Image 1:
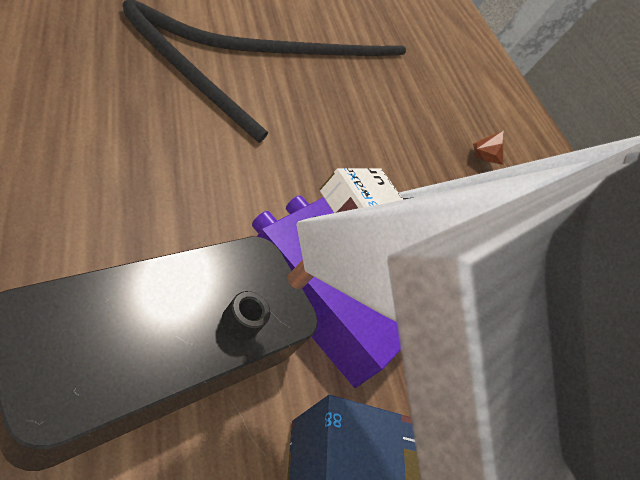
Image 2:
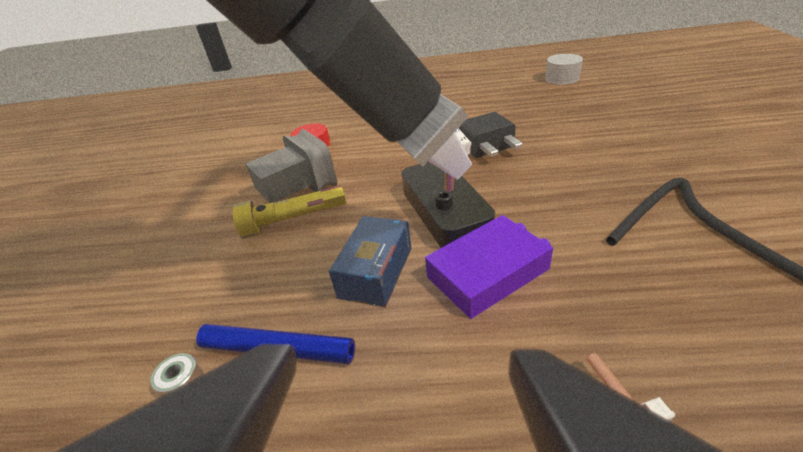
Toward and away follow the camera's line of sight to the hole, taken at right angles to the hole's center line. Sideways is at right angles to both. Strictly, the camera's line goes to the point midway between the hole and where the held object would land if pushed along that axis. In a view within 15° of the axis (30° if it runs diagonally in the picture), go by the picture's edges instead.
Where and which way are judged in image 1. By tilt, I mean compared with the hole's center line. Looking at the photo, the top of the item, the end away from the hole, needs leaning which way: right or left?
left
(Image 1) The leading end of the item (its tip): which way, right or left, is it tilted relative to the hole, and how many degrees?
Left, 2.6°
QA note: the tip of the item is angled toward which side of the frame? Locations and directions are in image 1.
Left
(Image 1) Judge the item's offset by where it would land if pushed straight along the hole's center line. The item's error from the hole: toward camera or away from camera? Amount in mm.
Away from camera, 8.1 mm.
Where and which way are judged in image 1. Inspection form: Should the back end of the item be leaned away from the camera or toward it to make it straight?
The back end should be leaned 6.8° toward the camera.
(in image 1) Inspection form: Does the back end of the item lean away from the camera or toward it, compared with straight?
The back end leans 6.8° away from the camera.
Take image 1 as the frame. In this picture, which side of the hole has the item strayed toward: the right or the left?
It has strayed toward the right.
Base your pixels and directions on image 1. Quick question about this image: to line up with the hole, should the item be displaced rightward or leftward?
It should be displaced leftward.
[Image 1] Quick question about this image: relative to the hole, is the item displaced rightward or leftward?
It's displaced rightward.
